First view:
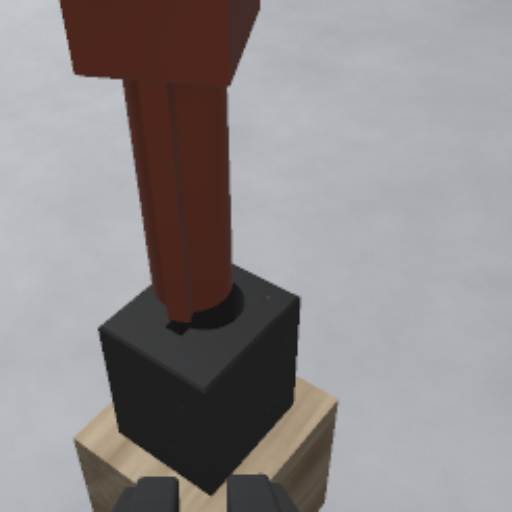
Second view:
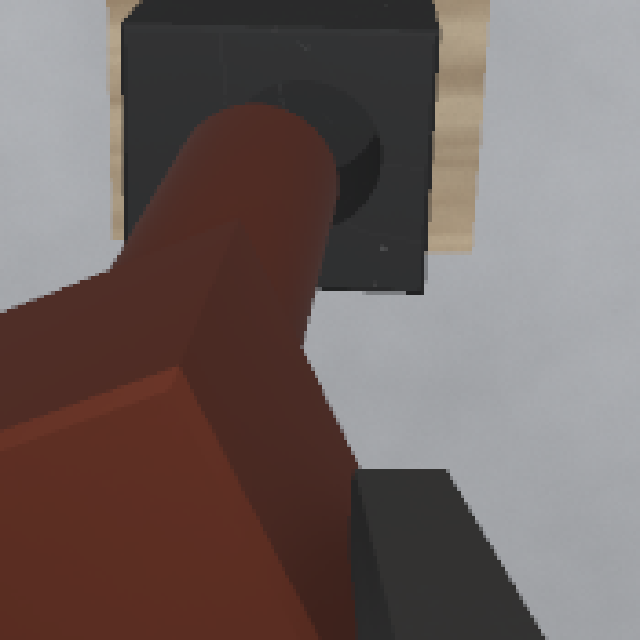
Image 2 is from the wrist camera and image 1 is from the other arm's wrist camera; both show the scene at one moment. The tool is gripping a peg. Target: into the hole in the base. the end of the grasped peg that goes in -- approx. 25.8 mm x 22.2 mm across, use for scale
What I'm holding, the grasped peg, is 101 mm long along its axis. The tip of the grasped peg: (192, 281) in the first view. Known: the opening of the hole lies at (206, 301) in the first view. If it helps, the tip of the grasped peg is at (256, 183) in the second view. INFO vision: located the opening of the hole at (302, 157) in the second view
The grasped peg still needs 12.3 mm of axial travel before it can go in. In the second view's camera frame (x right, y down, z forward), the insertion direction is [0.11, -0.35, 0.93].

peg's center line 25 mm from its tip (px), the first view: (186, 212)
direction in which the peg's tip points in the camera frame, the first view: [0.06, 0.69, 0.72]
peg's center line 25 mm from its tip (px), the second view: (230, 248)
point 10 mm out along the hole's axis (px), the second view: (298, 177)
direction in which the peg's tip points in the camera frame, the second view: [0.16, -0.38, 0.91]
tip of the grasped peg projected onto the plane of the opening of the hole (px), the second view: (262, 158)
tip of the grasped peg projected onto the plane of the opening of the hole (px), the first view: (194, 313)

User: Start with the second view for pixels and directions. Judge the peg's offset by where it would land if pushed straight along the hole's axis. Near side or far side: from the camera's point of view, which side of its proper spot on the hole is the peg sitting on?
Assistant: Far side

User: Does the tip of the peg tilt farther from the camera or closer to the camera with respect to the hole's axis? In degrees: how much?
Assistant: 2° closer

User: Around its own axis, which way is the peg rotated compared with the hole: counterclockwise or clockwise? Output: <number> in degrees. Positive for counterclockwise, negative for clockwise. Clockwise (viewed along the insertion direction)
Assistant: +26

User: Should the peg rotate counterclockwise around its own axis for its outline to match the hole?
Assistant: no

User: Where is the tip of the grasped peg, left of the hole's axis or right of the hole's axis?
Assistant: left

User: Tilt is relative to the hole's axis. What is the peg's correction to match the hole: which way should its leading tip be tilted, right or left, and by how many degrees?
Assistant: Left, 2 degrees
